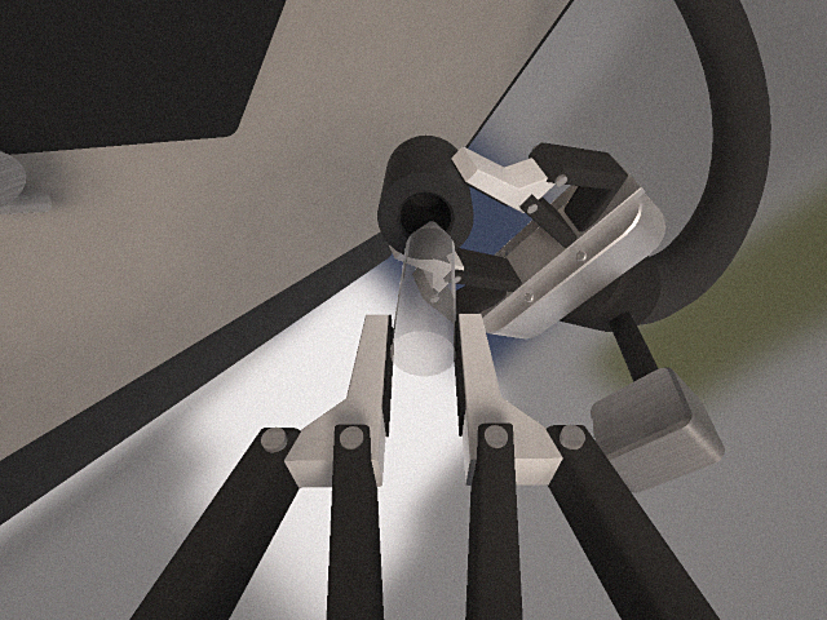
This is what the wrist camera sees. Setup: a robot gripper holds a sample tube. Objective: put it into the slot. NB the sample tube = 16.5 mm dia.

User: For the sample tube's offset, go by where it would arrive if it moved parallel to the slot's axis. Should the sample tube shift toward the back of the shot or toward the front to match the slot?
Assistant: Toward the front

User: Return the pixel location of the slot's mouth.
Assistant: x=425, y=219

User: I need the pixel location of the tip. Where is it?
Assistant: x=431, y=226

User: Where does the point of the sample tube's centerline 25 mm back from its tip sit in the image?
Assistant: x=429, y=266

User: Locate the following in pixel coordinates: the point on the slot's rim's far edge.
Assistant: x=425, y=241

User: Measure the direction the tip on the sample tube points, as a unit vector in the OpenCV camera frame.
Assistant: [0.04, -0.65, 0.76]

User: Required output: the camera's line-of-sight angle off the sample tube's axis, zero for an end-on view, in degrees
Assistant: 30

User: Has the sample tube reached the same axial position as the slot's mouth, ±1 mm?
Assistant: Yes

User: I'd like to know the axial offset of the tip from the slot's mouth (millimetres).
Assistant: 0.2

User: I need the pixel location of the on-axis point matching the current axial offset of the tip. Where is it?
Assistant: x=425, y=219

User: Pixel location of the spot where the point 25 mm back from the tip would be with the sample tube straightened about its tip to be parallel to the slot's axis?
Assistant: x=432, y=265

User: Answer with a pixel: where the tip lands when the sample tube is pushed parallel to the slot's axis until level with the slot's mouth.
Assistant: x=431, y=226
